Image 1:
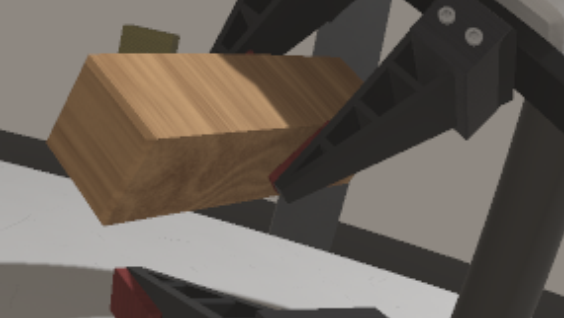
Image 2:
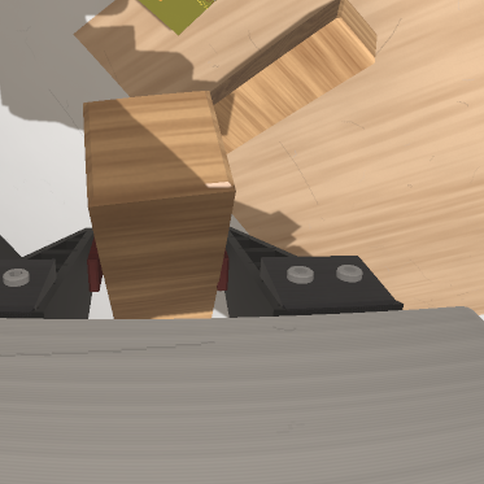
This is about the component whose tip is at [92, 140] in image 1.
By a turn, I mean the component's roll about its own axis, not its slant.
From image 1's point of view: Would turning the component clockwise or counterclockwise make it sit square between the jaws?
Counterclockwise

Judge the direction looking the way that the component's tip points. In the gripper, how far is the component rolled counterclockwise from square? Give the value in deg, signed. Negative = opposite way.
+7

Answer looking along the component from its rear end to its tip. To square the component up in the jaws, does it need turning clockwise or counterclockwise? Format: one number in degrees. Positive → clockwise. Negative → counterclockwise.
+7

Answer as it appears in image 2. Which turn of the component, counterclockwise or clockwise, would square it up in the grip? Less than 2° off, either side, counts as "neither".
Clockwise
